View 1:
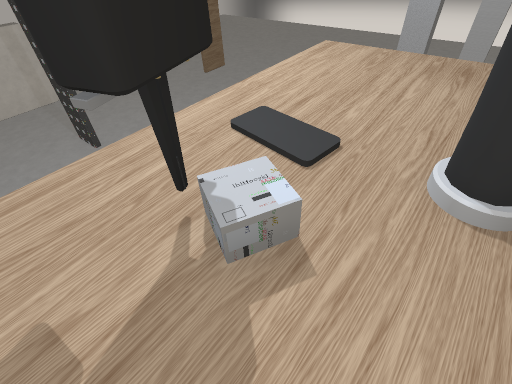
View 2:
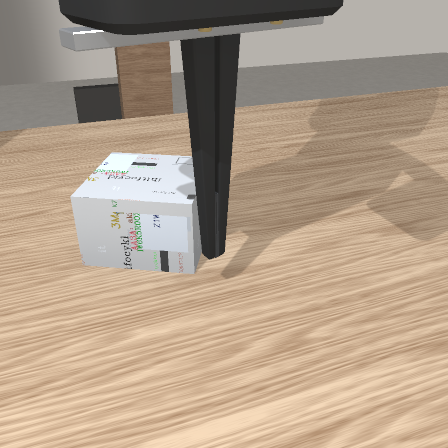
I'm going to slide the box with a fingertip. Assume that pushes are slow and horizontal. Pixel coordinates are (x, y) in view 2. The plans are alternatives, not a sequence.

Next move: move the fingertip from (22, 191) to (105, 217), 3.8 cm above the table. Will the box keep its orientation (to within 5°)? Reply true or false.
false

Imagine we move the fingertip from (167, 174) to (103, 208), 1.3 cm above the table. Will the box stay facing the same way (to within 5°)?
No

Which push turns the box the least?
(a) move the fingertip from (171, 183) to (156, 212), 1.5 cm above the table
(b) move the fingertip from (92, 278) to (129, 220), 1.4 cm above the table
(a)

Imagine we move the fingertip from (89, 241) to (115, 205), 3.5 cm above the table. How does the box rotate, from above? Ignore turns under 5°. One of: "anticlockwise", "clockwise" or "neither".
clockwise

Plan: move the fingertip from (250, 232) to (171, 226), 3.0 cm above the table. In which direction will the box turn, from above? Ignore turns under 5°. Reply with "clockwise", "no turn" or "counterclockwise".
clockwise

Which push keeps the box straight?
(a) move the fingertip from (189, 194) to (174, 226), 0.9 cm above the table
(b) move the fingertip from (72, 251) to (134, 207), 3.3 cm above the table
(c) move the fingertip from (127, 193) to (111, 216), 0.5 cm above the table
(b)

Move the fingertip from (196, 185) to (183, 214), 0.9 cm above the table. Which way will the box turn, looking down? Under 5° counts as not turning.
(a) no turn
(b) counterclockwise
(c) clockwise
c

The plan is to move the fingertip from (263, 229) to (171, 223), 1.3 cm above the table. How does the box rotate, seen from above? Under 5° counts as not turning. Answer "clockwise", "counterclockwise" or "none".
none

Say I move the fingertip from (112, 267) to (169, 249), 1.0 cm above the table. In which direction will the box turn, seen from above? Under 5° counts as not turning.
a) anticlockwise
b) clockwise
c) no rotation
a

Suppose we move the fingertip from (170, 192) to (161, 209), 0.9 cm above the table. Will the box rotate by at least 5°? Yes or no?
No
